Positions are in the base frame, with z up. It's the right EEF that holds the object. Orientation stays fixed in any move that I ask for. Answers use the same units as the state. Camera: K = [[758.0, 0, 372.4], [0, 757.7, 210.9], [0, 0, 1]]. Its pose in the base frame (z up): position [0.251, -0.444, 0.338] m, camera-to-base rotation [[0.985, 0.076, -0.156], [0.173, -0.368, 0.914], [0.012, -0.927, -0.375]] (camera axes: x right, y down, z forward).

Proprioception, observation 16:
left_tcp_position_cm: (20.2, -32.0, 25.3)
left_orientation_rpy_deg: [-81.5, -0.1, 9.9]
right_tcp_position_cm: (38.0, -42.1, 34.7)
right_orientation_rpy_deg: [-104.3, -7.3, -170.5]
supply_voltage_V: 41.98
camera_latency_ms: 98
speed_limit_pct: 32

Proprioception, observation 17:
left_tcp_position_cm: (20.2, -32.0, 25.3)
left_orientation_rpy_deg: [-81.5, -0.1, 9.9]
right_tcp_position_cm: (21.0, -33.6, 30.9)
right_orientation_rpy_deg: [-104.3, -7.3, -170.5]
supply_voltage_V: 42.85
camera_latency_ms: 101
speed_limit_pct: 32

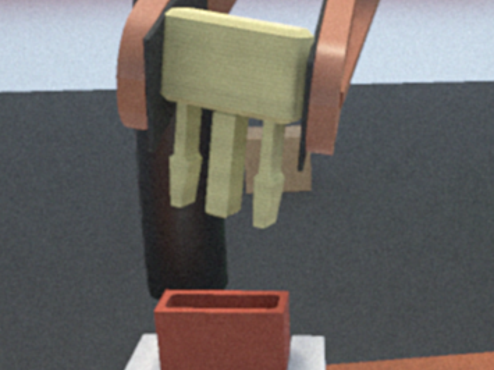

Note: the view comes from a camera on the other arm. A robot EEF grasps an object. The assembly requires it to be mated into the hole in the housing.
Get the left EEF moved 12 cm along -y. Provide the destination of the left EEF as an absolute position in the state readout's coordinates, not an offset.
(20.2, -44.0, 25.3)
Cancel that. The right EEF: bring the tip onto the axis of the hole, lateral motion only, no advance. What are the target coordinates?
(20.6, -32.9, 30.9)
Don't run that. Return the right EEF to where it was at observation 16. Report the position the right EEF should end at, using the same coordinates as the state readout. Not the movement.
(38.0, -42.1, 34.7)
